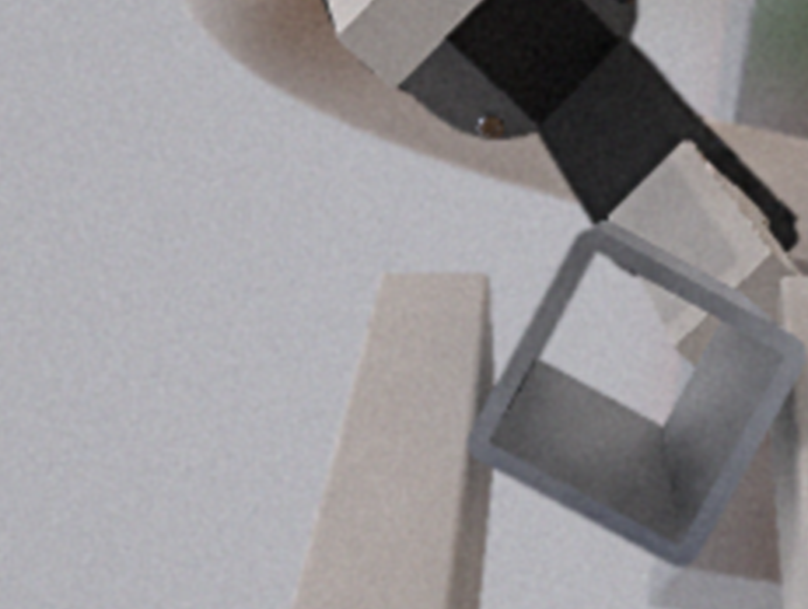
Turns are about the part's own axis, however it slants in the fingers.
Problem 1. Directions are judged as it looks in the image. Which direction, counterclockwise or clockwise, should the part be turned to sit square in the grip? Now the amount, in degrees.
28.1 degrees counterclockwise
